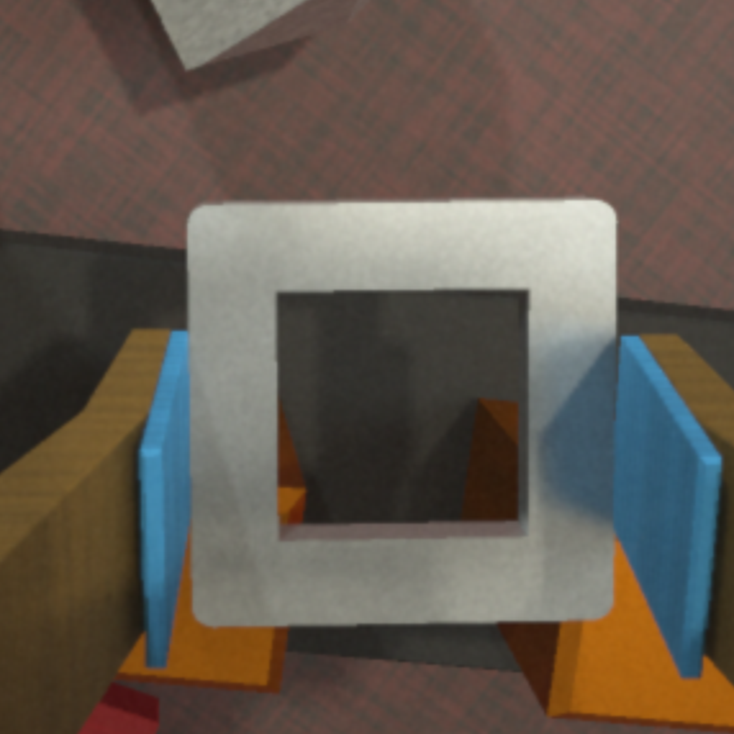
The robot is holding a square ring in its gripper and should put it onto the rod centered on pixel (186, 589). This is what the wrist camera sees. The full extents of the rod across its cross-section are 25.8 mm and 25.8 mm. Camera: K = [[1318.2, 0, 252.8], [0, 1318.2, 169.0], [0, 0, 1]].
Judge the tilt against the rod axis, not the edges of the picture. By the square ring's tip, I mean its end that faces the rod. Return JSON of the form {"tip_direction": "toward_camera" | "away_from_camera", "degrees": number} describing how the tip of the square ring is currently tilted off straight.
{"tip_direction": "away_from_camera", "degrees": 3}
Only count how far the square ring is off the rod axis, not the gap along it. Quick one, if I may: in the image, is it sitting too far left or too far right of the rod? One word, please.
right
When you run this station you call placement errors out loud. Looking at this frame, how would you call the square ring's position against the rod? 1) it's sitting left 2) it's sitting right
2
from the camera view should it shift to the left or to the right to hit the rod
to the left
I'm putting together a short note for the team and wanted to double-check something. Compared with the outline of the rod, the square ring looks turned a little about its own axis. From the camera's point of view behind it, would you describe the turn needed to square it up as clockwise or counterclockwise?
Clockwise
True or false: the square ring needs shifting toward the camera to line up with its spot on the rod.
False
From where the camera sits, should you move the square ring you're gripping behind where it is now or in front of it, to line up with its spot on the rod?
Behind
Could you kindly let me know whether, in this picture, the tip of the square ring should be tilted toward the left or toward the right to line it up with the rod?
The tip should be tilted toward the left.
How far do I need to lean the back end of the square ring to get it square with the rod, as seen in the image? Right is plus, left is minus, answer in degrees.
2°
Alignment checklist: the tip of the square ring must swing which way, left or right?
left
